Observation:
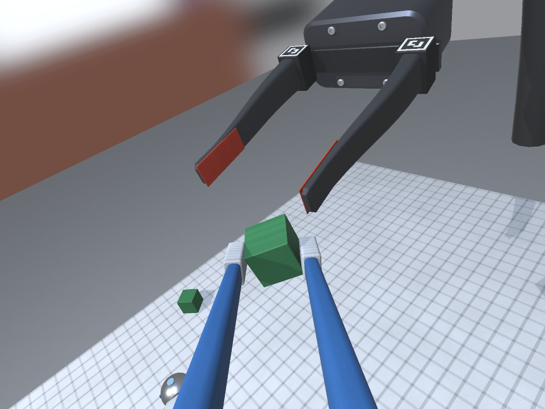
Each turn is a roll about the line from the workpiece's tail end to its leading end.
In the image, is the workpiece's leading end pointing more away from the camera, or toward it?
Away
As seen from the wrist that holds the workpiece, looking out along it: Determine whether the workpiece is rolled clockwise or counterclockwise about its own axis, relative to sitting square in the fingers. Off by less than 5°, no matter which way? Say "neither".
Counterclockwise
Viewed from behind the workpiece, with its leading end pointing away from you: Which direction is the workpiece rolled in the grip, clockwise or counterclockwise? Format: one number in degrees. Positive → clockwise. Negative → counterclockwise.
-20
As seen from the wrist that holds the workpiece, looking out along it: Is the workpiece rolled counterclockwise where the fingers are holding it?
Yes
